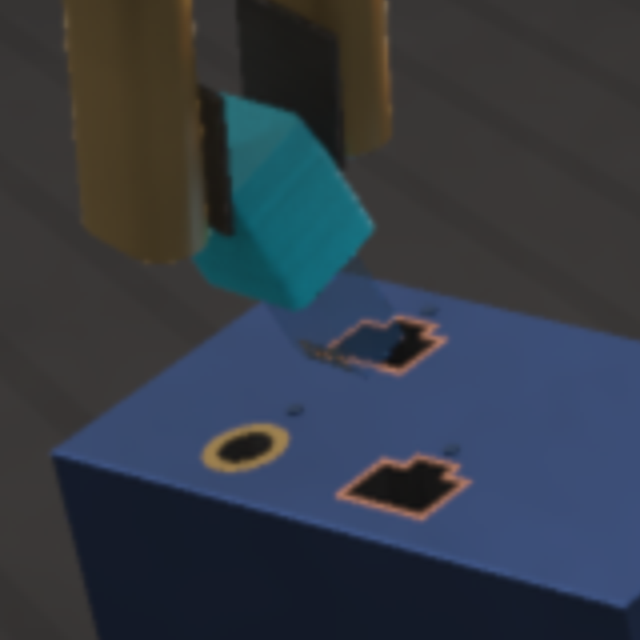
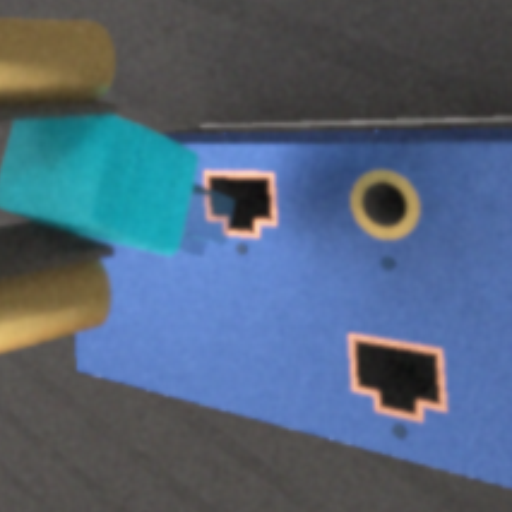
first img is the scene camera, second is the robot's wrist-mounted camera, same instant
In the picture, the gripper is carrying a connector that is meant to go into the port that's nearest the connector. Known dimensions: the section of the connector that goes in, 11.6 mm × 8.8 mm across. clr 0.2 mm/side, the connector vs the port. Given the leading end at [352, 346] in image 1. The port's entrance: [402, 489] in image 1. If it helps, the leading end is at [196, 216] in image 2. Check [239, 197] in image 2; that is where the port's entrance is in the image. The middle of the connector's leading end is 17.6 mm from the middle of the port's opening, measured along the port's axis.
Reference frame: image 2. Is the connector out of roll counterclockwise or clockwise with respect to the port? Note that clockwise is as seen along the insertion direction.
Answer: clockwise

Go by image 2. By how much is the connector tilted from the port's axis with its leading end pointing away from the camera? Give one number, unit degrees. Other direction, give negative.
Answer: 8

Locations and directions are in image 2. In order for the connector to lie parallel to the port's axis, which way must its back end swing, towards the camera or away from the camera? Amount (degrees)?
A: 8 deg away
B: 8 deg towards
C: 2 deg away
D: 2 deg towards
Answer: A

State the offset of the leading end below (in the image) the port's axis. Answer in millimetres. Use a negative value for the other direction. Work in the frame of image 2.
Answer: 1.4

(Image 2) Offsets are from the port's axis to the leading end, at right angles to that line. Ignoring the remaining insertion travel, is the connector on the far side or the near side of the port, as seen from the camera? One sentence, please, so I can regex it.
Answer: It is on the near side.
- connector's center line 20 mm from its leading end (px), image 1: [272, 226]
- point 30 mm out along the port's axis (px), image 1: [350, 258]
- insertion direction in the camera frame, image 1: [0.13, 0.92, 0.37]
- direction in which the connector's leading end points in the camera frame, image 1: [0.35, 0.75, 0.57]
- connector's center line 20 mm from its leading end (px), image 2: [117, 186]
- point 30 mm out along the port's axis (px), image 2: [124, 223]
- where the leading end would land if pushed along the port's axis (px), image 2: [258, 201]
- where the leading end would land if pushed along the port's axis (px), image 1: [383, 480]
